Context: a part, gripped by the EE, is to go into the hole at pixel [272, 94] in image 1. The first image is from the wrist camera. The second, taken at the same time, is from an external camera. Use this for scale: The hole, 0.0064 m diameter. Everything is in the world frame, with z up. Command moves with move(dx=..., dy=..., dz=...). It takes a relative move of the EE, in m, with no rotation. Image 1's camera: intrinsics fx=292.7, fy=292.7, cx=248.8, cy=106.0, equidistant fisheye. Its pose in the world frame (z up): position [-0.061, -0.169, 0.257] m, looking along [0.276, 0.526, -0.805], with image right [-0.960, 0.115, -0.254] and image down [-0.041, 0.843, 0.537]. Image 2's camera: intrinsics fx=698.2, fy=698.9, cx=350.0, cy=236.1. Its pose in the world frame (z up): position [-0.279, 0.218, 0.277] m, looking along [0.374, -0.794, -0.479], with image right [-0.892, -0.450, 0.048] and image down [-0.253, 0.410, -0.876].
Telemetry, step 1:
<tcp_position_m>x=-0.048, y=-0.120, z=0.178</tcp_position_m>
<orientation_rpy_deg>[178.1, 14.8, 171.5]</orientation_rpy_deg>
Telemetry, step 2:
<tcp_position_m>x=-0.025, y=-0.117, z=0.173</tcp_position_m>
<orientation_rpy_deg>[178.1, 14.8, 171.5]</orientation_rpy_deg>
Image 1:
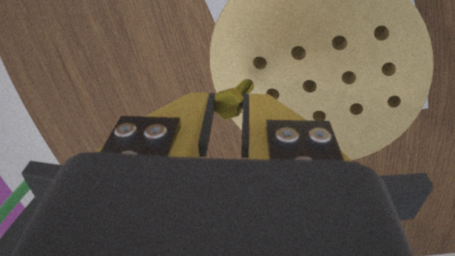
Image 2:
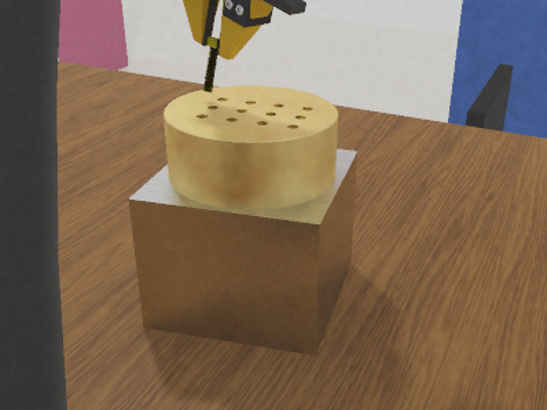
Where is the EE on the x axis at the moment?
-0.025 m
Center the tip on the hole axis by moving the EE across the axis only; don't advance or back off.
move(dx=-0.009, dy=0.008, dz=0.000)
